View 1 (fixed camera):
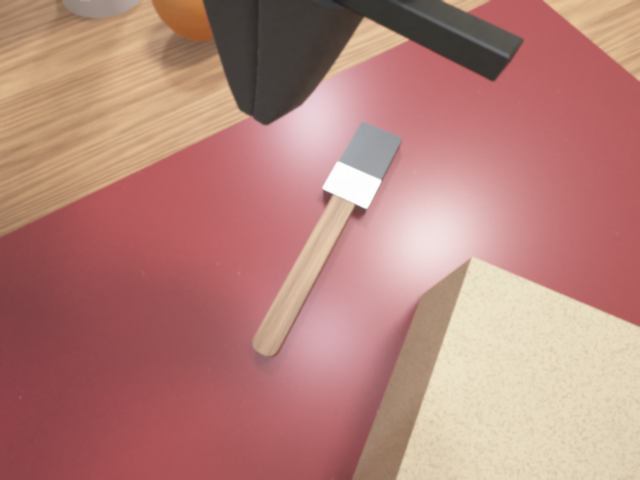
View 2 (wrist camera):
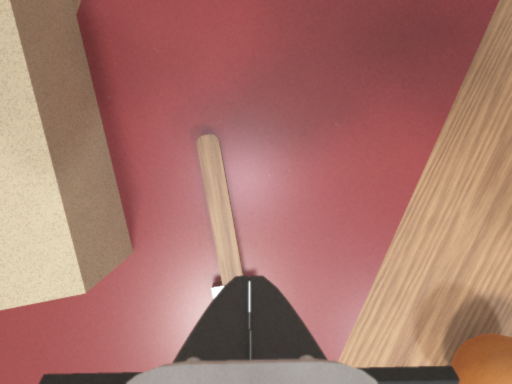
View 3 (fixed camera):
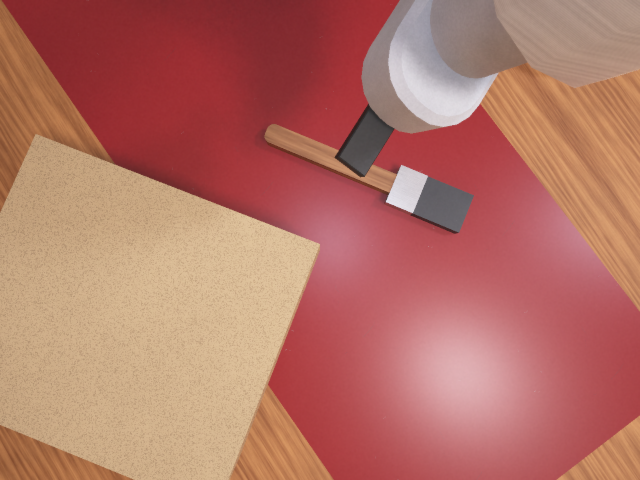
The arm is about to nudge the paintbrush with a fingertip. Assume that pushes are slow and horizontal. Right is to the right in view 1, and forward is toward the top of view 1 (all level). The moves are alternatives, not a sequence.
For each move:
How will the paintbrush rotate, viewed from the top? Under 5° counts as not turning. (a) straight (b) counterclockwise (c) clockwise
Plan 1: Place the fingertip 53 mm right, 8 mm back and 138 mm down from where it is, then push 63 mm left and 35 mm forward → c
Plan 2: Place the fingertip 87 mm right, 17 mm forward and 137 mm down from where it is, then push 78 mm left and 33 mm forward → b
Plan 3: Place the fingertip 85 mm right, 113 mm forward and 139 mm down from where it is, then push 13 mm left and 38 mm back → a
